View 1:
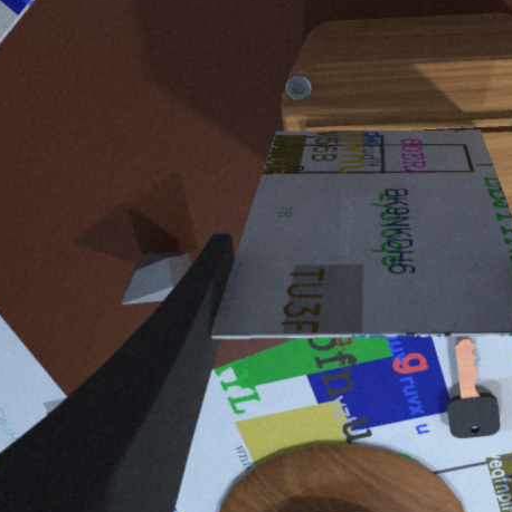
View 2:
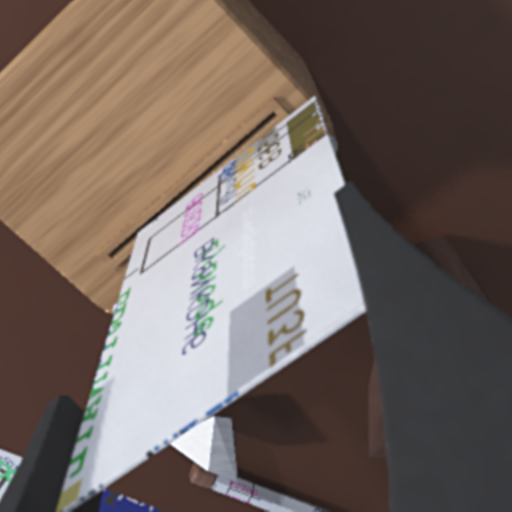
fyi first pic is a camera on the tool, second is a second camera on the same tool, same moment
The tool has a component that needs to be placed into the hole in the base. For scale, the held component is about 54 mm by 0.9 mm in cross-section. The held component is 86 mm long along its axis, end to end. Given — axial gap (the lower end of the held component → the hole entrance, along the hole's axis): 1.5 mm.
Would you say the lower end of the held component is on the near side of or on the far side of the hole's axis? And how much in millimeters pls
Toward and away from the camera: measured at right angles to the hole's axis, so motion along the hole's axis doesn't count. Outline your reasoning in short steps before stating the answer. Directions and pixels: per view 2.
View 2: tip at (224, 167), hole at (190, 188)
View 1: tip at (378, 131), hole at (415, 132)
Let g be the gap along the axis, d the offset away from view 2's camera, and s the offset to the right in view 2
s ≈ 8.0 mm
In view 2 it looks -5.4 mm out along the axis: 0.4 g + 0.91 d - 0.05 s = -5.4
In view 1 it looks -1.5 mm out along the axis: 0.35 g - 0.6 d - 0.72 s = -1.5
Solving: g = 1.6 mm, d = -6.2 mm
So: 6.2 mm to the near side

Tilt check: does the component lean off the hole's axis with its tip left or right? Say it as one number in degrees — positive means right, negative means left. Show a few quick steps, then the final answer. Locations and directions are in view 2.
Tip at (224, 167)
50 mm back along its center line: (217, 273)
If it were straight, that would be at (226, 277)
The difference has a component of 9.0 px left
At about 5.81 px/mm, that's 9.0 / 5.81 = 1.5 mm
Its back end leans asin(1.5 / 50) = 2° that way, so its tip points right
So: +2

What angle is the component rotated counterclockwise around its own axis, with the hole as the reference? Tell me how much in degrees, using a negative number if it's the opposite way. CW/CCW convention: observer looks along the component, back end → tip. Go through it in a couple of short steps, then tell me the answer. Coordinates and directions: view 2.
Across its tip, its midline runs from (143, 230) to (311, 101)
Matched to the hole, that would run from (147, 233) to (307, 97)
So it's rolled about 3° clockwise
So: -3

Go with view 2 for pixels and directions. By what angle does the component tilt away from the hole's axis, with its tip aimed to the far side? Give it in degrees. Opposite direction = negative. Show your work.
If it were straight, the component would be seen about 22° from end-on
It's seen about 21° from end-on
Its back end leans 22 - 21 = 1° to the near side, so its tip points to the far side
So: +1

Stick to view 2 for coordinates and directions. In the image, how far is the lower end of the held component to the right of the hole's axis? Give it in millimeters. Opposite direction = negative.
+8.0

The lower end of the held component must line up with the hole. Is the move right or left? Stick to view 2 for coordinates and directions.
left
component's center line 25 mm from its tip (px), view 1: (379, 171)
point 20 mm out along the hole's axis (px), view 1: (419, 161)
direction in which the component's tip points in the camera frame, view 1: [-0.01, -0.45, 0.89]
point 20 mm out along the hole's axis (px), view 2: (186, 225)
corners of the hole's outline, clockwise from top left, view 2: (110, 253), (270, 114), (275, 118), (114, 257)
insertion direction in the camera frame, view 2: [0.01, -0.33, 0.95]
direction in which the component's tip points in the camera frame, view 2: [0.04, -0.31, 0.95]
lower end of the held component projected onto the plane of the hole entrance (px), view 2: (224, 165)
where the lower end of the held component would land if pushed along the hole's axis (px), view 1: (378, 129)
